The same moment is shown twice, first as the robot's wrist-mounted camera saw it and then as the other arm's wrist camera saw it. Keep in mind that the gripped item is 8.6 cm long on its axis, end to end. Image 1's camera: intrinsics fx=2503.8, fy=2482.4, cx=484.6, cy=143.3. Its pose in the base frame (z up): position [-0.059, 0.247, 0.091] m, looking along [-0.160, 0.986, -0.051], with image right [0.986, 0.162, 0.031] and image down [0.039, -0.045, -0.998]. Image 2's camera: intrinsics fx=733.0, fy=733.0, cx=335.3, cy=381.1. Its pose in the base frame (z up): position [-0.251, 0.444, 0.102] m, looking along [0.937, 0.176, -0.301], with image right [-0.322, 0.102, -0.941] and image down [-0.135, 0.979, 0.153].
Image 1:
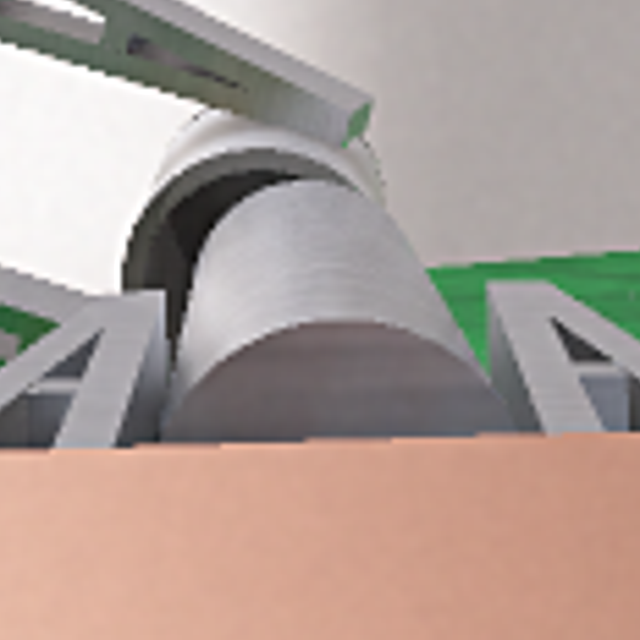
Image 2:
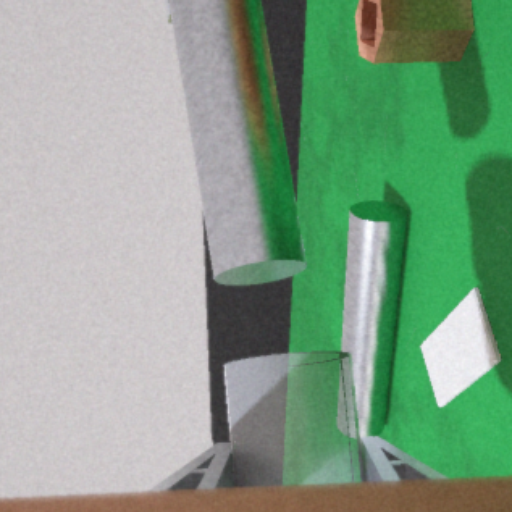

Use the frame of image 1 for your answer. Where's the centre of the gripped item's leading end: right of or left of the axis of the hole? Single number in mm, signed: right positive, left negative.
4.3

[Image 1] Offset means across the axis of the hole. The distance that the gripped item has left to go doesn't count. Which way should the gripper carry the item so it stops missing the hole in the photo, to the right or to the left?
It should carry it to the left.
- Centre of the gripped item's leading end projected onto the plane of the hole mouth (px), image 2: (269, 364)

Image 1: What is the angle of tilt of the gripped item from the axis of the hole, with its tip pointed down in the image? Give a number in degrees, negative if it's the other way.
4

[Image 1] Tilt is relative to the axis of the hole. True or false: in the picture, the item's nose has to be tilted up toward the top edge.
True
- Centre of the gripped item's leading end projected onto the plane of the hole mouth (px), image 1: (308, 253)
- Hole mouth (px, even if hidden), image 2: (288, 360)

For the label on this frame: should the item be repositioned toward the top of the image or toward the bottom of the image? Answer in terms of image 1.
Bottom

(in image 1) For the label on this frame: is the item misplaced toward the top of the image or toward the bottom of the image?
Top
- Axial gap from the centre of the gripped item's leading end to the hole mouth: 18.3 mm
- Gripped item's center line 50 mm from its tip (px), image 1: (322, 389)
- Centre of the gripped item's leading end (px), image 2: (261, 273)

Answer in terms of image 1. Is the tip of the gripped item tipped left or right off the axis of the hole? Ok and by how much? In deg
Left, 1°
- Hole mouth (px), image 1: (259, 283)
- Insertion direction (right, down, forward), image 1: [-0.07, -0.13, 0.99]
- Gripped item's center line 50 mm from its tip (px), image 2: (220, 35)
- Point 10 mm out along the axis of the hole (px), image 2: (283, 309)
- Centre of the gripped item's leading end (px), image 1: (307, 292)
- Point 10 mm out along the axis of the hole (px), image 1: (257, 305)

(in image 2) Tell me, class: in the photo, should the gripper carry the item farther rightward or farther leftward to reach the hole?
It should carry it farther rightward.

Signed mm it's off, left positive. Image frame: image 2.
3.8 mm
